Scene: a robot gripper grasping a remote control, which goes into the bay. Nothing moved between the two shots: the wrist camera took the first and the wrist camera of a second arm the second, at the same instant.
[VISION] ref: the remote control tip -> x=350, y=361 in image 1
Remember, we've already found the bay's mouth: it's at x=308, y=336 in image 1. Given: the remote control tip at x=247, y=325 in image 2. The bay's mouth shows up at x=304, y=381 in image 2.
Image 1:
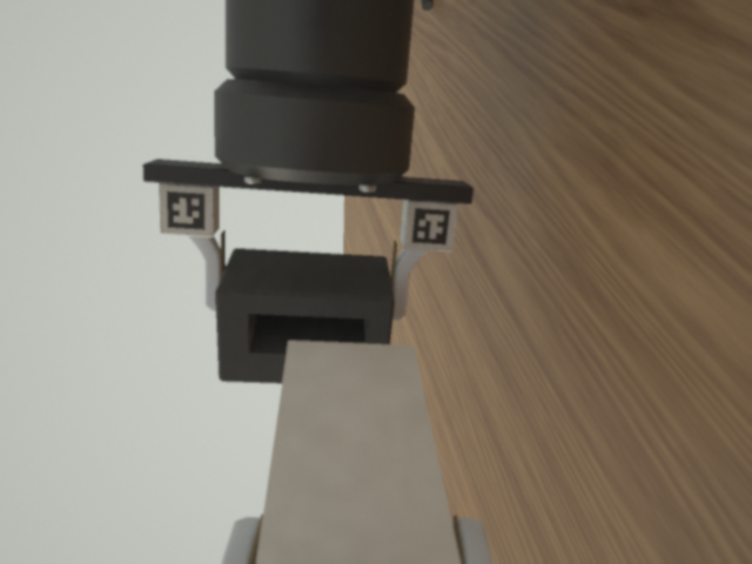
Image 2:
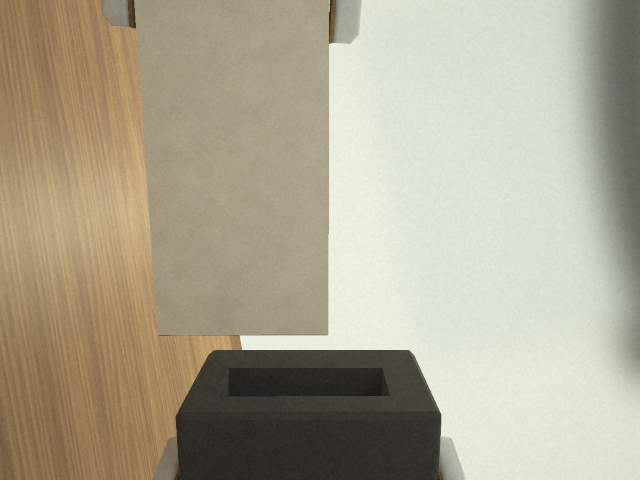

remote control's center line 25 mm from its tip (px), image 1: x=351, y=411
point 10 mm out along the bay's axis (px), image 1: x=307, y=352
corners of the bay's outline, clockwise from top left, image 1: x=247, y=313, x=370, y=319, x=367, y=357, x=248, y=352
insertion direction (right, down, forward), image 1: [-0.06, -0.45, 0.89]
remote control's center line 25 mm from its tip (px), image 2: x=244, y=222
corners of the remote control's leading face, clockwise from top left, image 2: x=174, y=316, x=327, y=315, x=328, y=335, x=157, y=336
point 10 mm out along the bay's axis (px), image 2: x=304, y=342
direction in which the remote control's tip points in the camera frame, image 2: [0.00, 0.98, 0.20]
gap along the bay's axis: 14 mm
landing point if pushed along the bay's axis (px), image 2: x=249, y=381
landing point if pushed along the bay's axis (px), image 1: x=349, y=337
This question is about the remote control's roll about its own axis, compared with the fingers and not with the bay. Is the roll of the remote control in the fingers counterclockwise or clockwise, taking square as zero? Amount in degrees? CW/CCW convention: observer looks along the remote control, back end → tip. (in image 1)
4 degrees clockwise
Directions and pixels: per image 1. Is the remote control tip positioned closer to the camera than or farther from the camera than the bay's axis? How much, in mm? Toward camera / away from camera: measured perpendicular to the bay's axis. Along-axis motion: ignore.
0 mm
